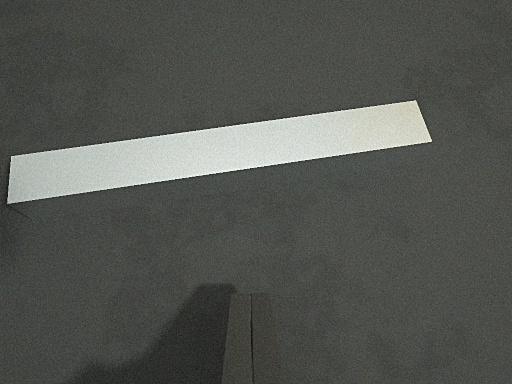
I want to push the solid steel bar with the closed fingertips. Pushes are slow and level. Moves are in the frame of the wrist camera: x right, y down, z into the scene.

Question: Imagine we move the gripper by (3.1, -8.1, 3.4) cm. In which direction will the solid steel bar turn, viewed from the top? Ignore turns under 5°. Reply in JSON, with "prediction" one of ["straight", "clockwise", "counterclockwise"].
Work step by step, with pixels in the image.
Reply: The push goes from (250, 318) to (322, 106).
In the image, it goes mostly up.
The center of mass is at (226, 160). Projected to the push's height, it's at (225, 156).
The push's line passes right of the center of mass.
Pushing up, right of the center of mass, turns it counterclockwise.
Answer: {"prediction": "counterclockwise"}
